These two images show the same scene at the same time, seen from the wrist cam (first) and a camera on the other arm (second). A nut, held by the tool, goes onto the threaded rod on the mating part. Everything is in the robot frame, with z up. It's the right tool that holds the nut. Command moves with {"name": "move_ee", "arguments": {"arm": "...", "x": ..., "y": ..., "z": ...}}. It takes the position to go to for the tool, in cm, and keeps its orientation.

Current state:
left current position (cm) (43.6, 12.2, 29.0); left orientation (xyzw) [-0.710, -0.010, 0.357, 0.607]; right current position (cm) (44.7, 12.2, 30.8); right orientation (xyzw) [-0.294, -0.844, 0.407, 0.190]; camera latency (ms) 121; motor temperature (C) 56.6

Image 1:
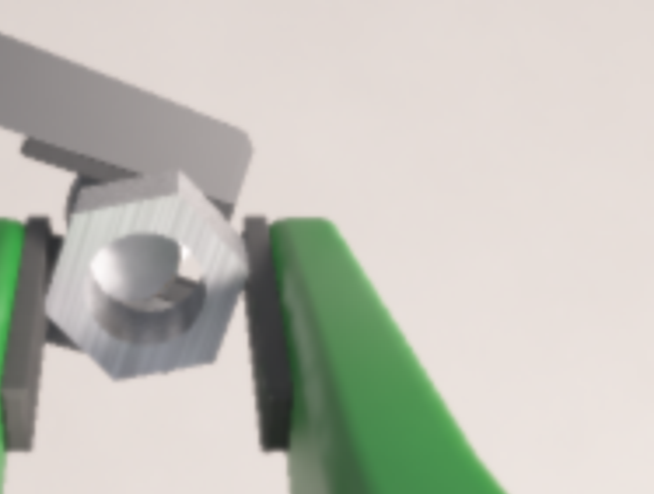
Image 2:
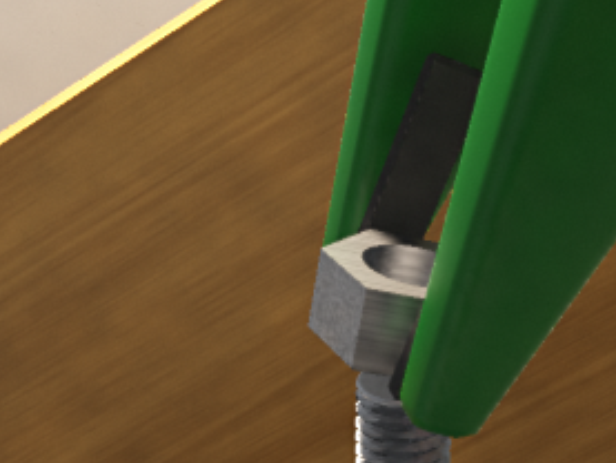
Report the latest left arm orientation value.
[-0.710, -0.010, 0.357, 0.607]
